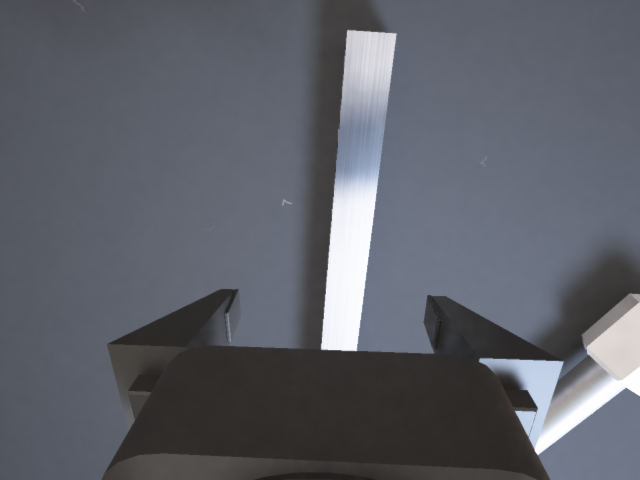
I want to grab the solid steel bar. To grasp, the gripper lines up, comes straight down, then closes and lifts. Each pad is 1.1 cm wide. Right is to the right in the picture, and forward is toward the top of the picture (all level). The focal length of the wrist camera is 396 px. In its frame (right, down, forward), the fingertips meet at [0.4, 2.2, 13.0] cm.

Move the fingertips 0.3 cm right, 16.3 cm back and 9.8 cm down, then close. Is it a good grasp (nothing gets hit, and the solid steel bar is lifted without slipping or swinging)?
No.

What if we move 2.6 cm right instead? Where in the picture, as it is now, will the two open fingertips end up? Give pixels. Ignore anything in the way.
[319, 304] and [507, 310]

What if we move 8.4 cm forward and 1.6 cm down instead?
[228, 18] and [446, 19]

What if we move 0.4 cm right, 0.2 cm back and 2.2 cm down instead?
[264, 276] and [424, 281]

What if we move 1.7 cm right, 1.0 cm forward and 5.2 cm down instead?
[304, 218] and [444, 222]
